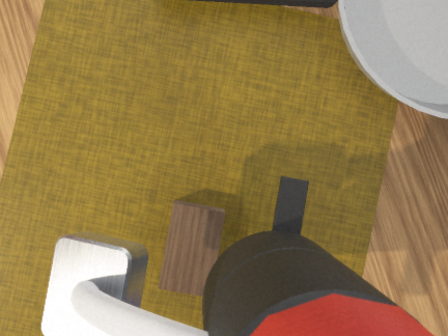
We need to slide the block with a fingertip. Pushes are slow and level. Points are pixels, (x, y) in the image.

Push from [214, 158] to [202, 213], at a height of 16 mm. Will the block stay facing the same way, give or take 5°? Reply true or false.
true
